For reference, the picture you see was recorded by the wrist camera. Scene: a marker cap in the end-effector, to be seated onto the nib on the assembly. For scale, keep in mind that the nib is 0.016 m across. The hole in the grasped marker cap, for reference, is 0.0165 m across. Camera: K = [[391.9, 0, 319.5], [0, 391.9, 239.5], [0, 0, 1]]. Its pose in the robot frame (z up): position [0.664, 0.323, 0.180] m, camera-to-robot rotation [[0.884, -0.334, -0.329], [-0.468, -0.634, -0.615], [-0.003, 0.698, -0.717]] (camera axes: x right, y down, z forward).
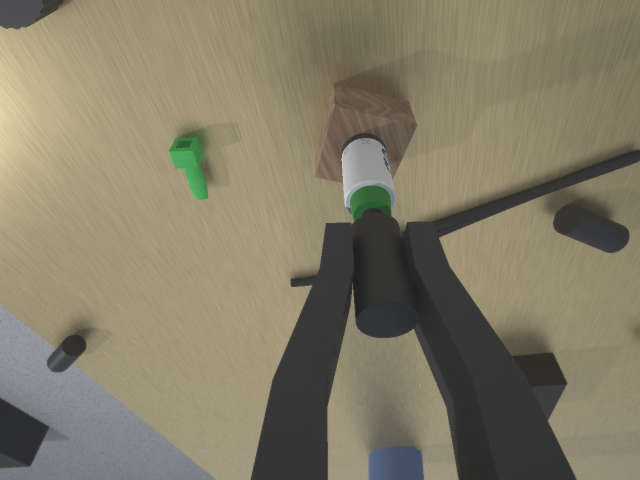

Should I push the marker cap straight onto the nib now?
Yes. It's lined up and straight, so push it straight on.
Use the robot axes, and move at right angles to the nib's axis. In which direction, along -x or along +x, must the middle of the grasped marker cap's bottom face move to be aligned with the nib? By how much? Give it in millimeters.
0.0 mm
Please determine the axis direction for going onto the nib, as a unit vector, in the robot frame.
[0.00, 0.00, -1.00]
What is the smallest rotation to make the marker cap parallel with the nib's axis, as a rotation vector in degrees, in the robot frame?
[0, 0, 0]
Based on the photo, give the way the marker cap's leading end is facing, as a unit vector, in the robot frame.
[0.00, 0.00, -1.00]
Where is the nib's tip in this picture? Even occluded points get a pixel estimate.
(373, 226)
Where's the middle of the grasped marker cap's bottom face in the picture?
(374, 231)
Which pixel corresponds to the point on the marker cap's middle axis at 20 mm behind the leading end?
(380, 273)
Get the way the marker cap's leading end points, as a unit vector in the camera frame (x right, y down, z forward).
[0.00, -0.70, 0.72]
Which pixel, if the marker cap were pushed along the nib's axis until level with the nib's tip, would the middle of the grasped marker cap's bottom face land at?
(373, 226)
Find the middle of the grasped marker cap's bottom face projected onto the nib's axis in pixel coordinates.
(374, 231)
